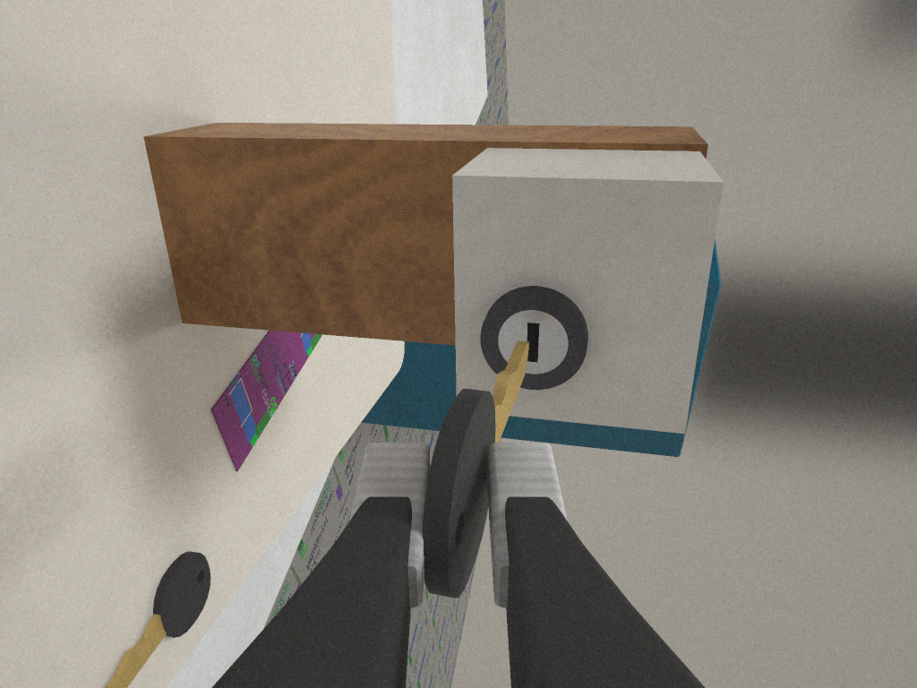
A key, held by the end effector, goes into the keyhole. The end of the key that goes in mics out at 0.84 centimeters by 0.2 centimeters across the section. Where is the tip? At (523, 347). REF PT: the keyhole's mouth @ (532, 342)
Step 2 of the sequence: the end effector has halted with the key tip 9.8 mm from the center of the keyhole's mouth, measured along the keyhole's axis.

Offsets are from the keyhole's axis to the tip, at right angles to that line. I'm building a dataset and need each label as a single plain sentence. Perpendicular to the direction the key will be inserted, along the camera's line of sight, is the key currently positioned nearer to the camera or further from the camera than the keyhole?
It is positioned nearer to the camera.

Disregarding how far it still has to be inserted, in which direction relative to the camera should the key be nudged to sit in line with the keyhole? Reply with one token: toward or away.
away

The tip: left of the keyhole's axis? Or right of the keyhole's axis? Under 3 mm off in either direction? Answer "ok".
ok

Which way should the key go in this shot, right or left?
It should go right.

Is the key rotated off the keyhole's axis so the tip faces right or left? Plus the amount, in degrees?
2.3 degrees right

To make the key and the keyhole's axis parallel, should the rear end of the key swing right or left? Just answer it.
right

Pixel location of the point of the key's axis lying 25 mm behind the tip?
(495, 412)

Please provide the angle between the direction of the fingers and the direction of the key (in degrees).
15.1

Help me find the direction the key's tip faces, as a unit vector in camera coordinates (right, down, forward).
[0.26, -0.40, 0.88]

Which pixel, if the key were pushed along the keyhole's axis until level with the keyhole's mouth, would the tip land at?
(529, 327)

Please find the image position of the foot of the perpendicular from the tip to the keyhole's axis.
(526, 363)

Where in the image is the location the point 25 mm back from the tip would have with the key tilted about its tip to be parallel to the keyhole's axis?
(502, 413)
